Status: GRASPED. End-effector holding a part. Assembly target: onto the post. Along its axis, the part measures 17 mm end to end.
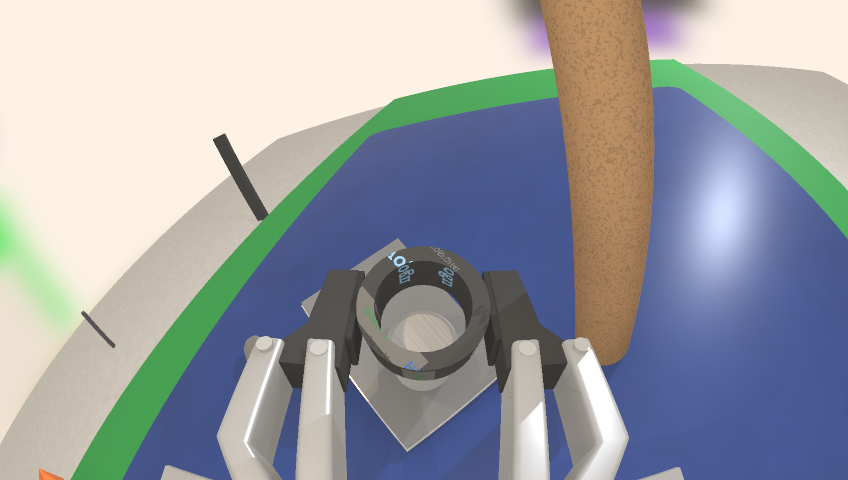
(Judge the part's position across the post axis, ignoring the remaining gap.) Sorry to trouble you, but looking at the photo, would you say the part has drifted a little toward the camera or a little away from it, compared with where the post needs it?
away
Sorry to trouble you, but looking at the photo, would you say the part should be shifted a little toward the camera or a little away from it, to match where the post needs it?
toward
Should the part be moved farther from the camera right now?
No
